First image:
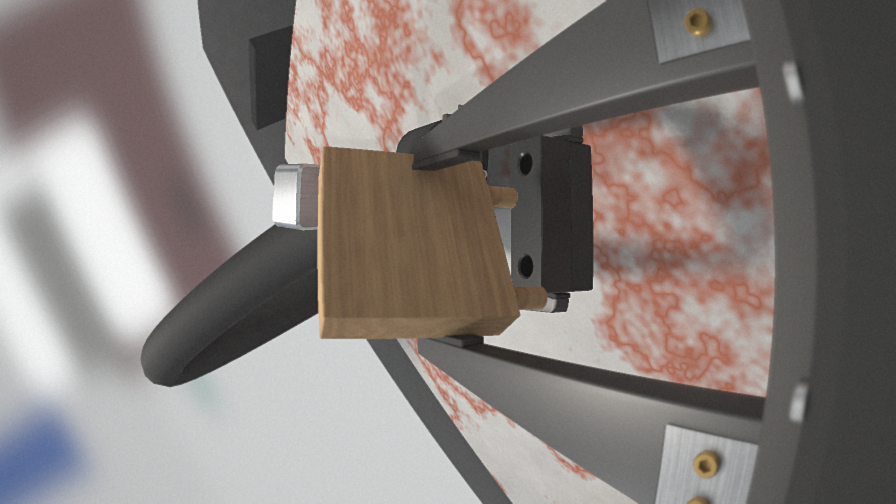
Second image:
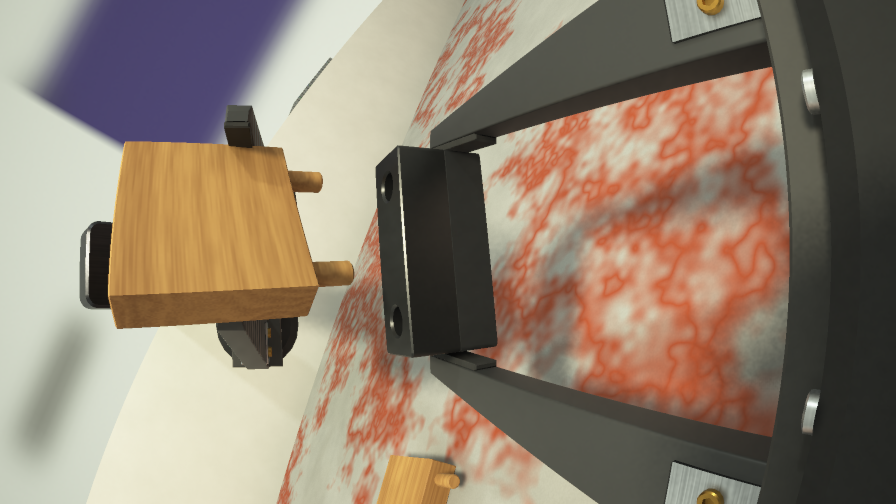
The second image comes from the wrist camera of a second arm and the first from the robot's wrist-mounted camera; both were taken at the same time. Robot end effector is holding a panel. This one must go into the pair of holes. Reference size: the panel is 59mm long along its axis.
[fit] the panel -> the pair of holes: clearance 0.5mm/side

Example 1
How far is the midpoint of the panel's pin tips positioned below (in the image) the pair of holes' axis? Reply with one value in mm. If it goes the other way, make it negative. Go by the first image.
9.5

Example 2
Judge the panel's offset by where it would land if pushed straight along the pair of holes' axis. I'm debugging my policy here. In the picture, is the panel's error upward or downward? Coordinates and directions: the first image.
Downward

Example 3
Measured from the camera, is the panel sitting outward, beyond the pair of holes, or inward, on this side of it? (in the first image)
Inward

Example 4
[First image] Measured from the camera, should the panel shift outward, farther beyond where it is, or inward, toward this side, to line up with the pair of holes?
Outward

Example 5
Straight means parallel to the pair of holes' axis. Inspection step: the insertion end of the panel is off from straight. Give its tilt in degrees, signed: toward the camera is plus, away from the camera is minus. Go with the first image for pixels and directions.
8°

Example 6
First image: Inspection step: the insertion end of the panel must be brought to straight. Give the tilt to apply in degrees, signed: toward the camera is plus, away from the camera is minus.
-8°

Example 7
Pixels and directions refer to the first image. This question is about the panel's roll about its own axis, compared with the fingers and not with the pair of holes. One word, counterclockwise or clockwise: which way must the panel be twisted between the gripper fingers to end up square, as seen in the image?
clockwise

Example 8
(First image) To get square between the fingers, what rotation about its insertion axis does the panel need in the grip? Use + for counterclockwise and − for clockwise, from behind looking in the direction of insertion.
-32°

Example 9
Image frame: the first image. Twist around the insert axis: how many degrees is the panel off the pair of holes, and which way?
32°, counterclockwise

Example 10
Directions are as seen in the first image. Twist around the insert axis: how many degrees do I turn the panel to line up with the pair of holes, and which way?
32°, clockwise

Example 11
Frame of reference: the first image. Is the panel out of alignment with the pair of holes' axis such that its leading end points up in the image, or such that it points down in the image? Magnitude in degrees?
1° down

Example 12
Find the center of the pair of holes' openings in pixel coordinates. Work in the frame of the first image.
(525, 214)

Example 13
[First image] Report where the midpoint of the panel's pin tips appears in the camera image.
(527, 245)

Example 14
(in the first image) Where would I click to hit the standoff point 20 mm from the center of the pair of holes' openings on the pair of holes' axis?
(474, 211)

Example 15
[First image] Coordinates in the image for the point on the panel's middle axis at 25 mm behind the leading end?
(447, 241)

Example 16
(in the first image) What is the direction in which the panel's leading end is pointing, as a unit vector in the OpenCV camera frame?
[0.94, 0.04, 0.34]

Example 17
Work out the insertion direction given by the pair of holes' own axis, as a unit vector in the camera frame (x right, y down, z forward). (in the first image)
[0.89, 0.01, 0.46]

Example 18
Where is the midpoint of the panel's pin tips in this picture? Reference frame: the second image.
(333, 223)

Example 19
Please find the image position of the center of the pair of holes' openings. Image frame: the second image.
(391, 252)

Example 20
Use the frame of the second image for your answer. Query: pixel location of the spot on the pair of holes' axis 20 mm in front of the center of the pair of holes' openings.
(313, 254)

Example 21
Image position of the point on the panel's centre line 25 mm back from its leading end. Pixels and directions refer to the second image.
(245, 223)

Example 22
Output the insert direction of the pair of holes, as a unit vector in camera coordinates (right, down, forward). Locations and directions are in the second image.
[0.88, -0.01, 0.47]

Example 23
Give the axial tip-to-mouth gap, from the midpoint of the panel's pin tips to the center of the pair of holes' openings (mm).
10.8

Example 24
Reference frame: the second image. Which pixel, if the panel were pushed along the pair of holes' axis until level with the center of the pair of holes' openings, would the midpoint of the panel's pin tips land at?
(370, 224)

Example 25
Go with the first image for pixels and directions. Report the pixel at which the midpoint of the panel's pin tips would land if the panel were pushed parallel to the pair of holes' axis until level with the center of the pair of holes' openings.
(555, 245)

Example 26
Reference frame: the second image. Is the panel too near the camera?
No
